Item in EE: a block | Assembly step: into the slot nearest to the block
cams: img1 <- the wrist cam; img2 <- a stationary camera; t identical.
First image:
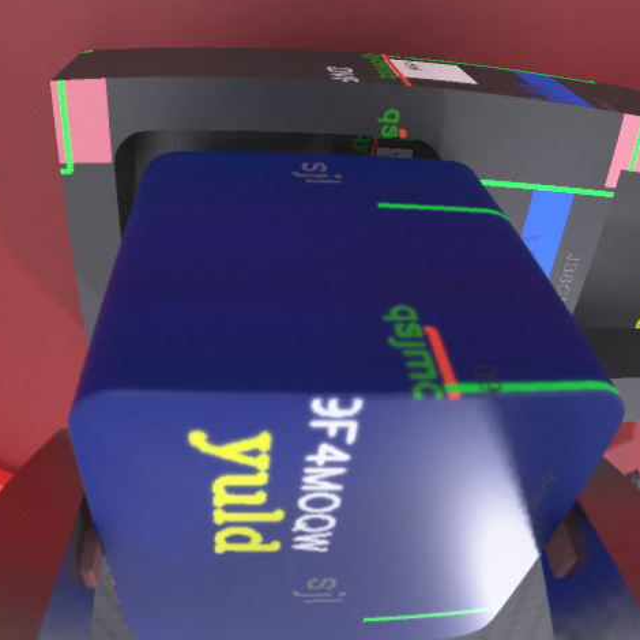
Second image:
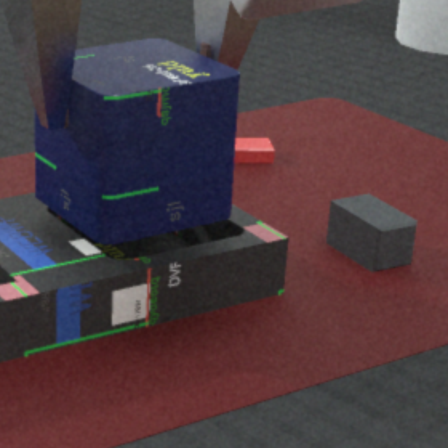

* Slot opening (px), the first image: [274, 275]
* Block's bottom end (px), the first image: [306, 296]
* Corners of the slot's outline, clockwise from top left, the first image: [111, 131], [447, 141], [396, 386], [137, 382]
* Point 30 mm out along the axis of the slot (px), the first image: [280, 380]
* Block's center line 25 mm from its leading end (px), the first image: [318, 390]
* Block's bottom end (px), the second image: [131, 205]
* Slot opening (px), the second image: [143, 219]
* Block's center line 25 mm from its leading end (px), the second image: [132, 143]
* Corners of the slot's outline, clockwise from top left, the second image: [41, 206], [167, 182], [251, 233], [115, 262]
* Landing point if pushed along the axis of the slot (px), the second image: [130, 221]
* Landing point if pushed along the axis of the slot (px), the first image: [303, 277]

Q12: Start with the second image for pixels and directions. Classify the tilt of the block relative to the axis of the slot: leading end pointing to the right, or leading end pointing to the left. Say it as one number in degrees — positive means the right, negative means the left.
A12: 0.6

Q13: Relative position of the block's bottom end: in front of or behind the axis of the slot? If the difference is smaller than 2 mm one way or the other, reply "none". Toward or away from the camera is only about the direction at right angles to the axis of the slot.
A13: In front
